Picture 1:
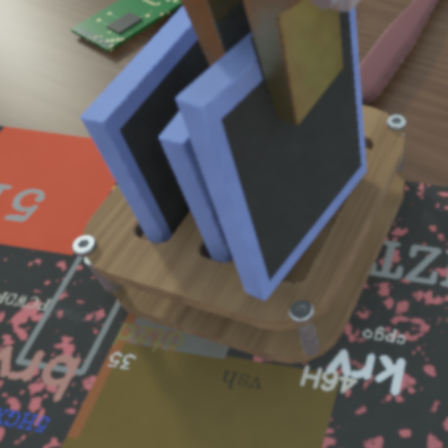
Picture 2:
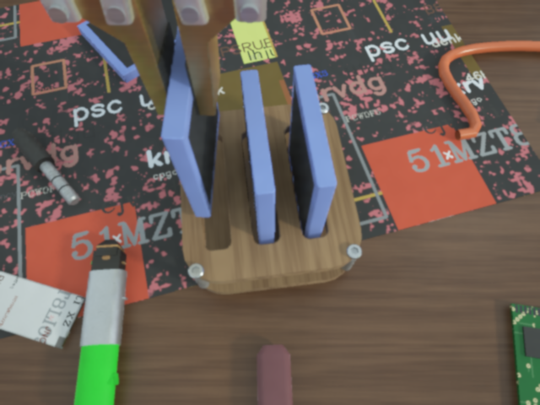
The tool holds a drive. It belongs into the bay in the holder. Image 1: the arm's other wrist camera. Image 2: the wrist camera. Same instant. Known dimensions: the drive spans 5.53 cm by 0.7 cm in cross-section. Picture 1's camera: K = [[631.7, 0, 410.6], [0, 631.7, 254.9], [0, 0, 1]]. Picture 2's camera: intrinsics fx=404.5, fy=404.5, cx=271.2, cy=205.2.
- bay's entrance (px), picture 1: (324, 201)
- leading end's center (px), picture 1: (310, 226)
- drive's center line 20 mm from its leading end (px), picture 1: (301, 177)
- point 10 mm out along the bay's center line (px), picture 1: (320, 179)
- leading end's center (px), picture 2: (208, 162)
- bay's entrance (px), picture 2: (213, 188)
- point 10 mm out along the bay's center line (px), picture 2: (210, 177)
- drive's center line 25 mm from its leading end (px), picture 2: (200, 133)
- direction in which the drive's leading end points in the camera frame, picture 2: [-0.01, 0.39, 0.92]
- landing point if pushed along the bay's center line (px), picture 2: (209, 165)
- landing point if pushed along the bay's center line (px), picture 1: (311, 232)

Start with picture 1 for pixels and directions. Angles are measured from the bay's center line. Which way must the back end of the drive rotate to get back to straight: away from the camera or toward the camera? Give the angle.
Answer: Toward the camera, 2°

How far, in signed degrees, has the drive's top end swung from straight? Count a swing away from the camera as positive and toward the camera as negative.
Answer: +2°

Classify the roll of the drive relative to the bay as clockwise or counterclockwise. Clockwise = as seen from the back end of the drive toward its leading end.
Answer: clockwise

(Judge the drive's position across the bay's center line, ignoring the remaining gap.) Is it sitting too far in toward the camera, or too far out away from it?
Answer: Too far in toward the camera

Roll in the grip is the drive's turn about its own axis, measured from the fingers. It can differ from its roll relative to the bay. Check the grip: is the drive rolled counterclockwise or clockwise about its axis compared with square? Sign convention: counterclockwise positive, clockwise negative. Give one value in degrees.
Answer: 0

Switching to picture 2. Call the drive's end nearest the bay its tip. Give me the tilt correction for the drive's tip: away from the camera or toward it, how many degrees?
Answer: Toward the camera, 2°

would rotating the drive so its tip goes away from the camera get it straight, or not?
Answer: no
